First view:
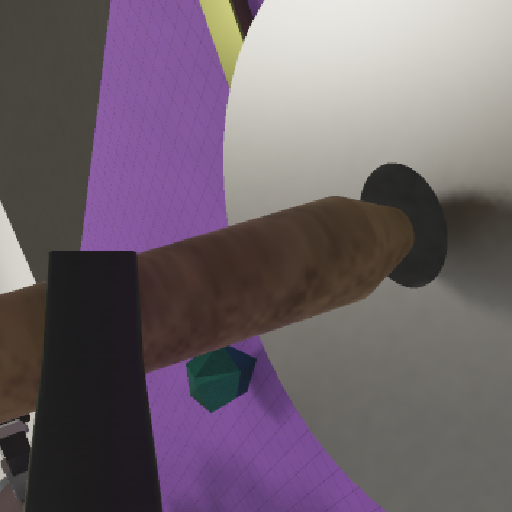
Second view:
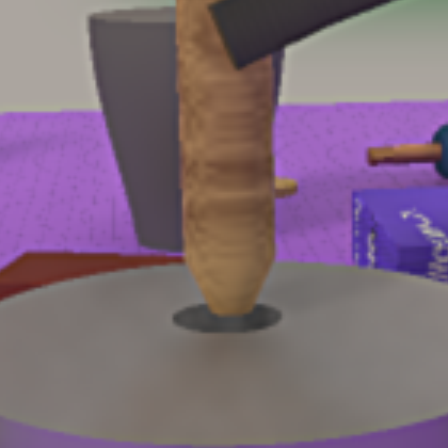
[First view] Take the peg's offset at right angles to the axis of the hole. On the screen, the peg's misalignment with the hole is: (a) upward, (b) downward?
(b) downward
